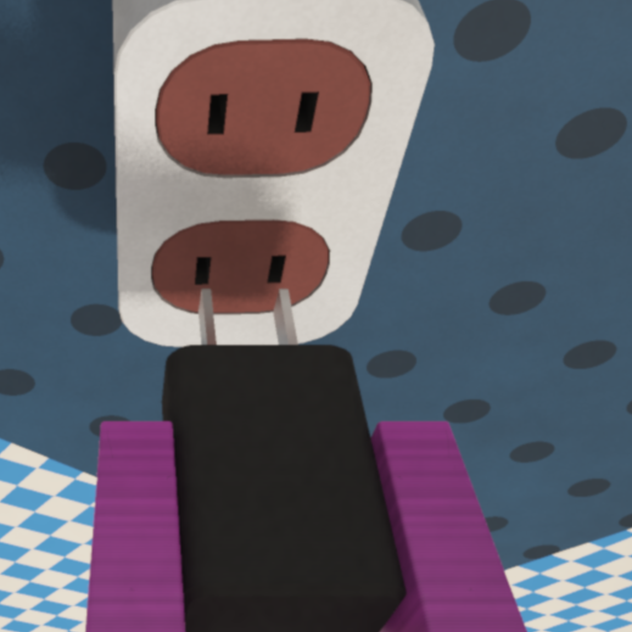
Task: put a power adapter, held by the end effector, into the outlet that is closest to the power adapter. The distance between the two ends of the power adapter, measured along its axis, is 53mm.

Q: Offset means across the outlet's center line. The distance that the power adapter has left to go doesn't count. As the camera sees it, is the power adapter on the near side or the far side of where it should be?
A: the near side

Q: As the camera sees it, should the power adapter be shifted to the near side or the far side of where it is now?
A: the far side

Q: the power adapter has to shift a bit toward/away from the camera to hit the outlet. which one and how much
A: away, 1 mm
